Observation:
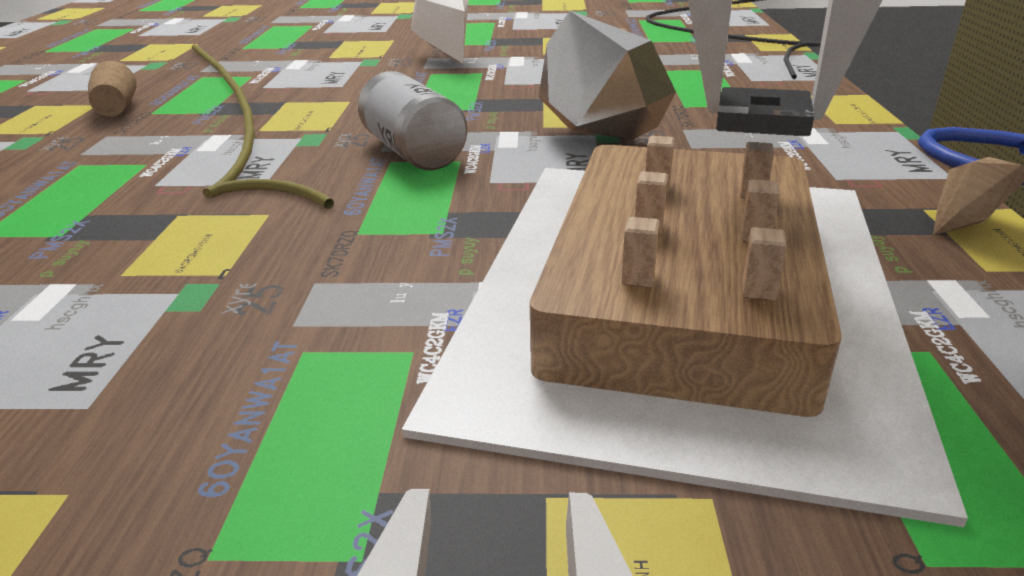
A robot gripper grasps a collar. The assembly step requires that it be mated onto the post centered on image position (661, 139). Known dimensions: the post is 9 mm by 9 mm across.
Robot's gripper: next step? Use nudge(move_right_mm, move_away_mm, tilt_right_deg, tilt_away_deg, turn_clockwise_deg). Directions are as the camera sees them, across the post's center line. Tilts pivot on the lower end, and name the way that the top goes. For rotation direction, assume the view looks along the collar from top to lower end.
nudge(-33.5, -0.3, 1, -1, -2)

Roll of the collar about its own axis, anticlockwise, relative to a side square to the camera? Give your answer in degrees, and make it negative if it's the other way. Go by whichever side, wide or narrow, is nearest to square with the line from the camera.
2

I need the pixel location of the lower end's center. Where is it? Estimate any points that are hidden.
x=762, y=119

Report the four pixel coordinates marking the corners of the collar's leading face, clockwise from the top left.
x=720, y=104, x=806, y=109, x=811, y=137, x=715, y=131

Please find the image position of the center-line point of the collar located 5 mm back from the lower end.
x=764, y=105

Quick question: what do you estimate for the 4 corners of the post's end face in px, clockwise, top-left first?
x=651, y=135, x=672, y=136, x=671, y=144, x=649, y=142

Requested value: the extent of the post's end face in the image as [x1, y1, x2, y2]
[649, 135, 672, 144]

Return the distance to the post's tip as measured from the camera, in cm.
27.4 cm

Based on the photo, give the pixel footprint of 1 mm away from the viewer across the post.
1.0

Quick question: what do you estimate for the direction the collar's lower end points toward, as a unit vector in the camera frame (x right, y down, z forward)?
[0.03, 0.86, 0.51]

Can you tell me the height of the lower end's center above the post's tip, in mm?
9 mm

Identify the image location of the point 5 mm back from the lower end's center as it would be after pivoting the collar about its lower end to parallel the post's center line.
x=765, y=105

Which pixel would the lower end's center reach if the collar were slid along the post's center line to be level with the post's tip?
x=758, y=146
